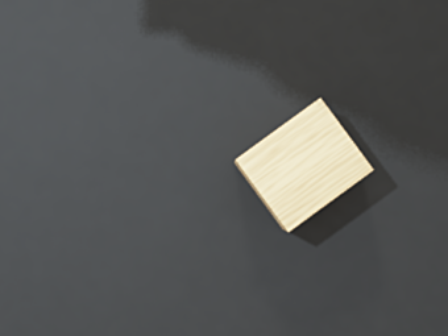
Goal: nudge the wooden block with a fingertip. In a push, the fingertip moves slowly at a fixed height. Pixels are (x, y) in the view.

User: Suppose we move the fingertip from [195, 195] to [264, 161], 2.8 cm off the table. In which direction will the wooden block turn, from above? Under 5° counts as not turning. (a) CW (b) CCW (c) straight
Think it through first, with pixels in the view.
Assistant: In the view, it goes mostly right.
The center of mass is at [300, 166].
The push's line passes above the center of mass.
Pushing right, above the center of mass, turns it clockwise.
Answer: a
